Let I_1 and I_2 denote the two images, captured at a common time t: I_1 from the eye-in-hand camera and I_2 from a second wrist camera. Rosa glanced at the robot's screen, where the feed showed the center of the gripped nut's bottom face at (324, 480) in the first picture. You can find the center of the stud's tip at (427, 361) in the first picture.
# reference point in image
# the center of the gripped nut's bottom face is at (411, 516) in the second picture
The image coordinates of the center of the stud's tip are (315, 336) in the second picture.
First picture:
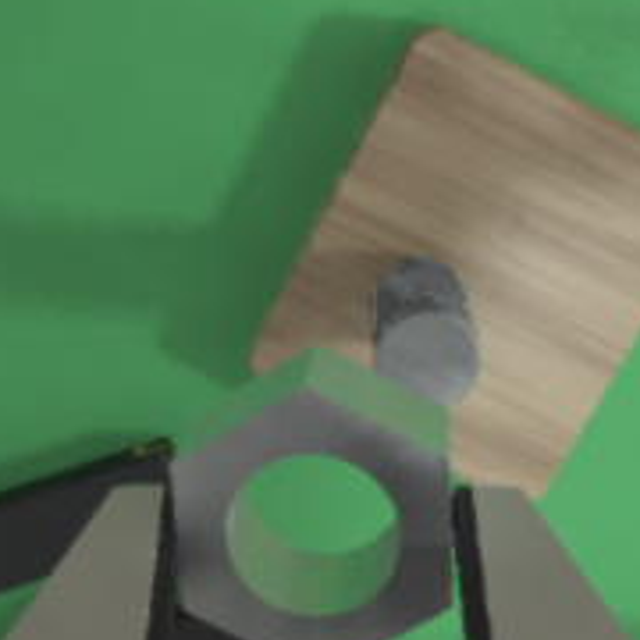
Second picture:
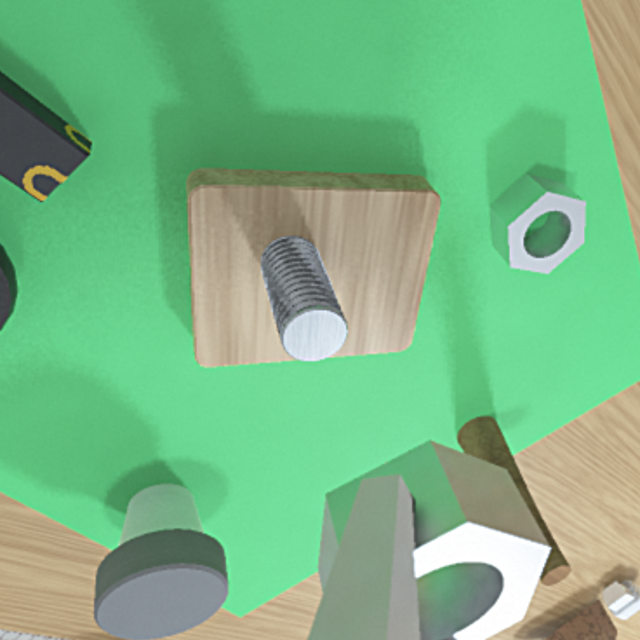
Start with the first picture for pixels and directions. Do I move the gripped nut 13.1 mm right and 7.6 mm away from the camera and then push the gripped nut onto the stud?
Not yet. Swing the gripped nut's back end 4° right, pivoting on its leading end. Then make that move, and guide it straight on.
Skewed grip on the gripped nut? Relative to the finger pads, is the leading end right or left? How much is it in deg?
5° right
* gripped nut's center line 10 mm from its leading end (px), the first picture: (316, 520)
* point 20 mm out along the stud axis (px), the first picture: (435, 407)
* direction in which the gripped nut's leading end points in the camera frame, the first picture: [0.09, -0.28, 0.96]
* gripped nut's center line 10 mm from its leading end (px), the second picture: (434, 578)
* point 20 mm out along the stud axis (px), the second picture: (335, 395)
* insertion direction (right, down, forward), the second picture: [-0.34, -0.58, 0.74]
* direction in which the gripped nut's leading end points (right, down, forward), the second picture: [-0.31, -0.54, 0.78]
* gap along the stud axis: 61.7 mm
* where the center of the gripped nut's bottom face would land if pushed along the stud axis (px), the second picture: (319, 280)
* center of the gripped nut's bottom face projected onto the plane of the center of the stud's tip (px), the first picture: (333, 316)
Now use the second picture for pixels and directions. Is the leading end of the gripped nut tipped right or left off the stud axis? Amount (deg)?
1° right
